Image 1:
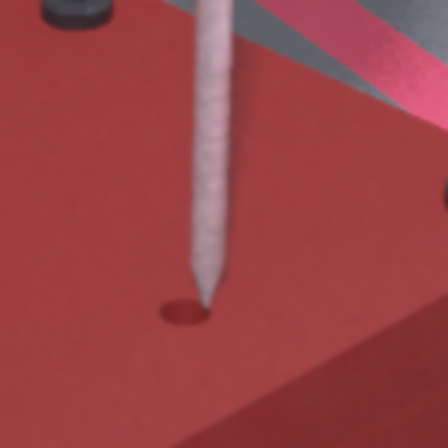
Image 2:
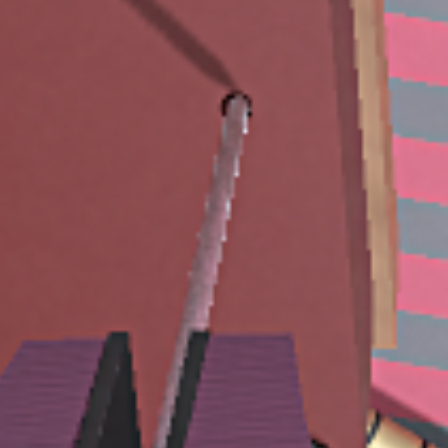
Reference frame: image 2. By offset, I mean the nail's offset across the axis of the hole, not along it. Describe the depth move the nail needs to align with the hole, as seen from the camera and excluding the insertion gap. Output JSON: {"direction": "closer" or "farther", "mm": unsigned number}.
{"direction": "farther", "mm": 1.4}
